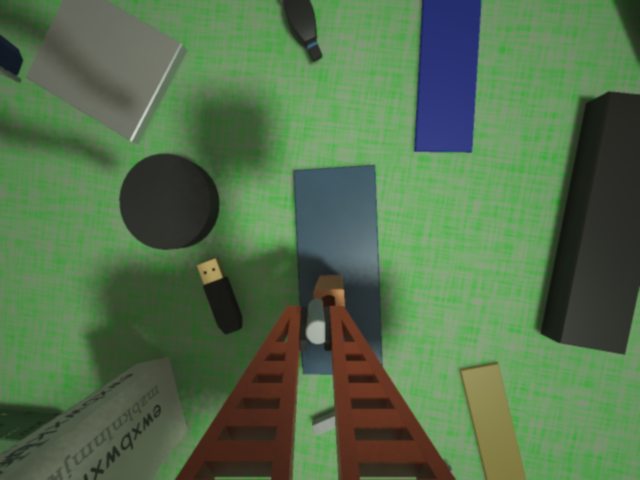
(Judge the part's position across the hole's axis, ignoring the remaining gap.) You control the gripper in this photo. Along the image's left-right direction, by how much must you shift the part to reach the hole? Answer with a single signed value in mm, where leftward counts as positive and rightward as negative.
-4.5 mm

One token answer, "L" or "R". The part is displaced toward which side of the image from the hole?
L

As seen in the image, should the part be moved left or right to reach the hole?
Right

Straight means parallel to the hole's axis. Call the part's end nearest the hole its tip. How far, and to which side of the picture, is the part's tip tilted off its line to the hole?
5° to the left

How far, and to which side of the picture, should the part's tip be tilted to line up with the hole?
5° to the right

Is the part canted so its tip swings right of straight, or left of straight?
Left

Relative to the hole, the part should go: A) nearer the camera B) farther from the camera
A

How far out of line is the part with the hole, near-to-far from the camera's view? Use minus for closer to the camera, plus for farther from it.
+0.8 mm
